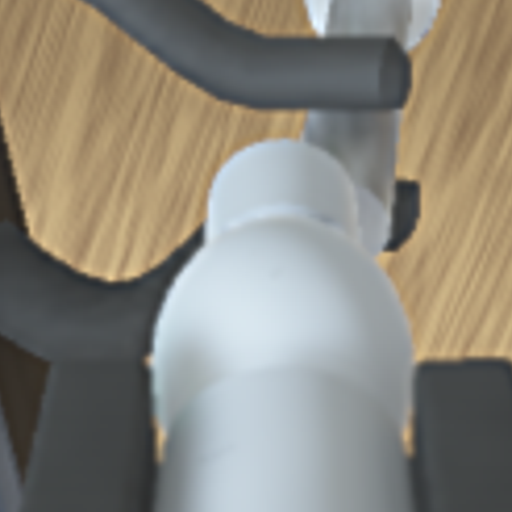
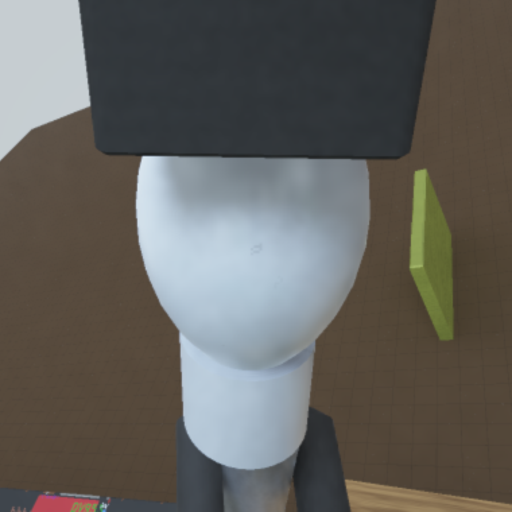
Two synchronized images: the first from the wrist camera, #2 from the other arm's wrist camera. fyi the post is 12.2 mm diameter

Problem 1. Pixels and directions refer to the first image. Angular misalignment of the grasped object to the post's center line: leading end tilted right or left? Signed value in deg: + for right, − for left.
-6
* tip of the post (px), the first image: (336,227)
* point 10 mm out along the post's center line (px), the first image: (329,273)
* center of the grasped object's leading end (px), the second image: (244,415)
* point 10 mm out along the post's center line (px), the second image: (274,344)
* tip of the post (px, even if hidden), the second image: (267,389)
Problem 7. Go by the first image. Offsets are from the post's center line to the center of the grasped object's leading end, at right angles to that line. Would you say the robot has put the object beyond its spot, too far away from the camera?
No
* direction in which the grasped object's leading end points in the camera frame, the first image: [0.01, -0.56, 0.83]
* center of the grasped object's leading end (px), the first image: (282,206)
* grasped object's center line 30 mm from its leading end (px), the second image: (249,234)
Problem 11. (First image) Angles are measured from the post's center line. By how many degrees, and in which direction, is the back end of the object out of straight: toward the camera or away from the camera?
4°, toward the camera
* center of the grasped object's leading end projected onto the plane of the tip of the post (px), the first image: (284,198)
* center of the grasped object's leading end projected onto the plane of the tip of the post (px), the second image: (243,423)
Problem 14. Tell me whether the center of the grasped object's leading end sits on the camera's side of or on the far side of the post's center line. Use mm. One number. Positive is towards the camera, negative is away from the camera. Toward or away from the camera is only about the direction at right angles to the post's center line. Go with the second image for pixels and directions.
+6
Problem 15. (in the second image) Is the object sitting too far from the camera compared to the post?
No
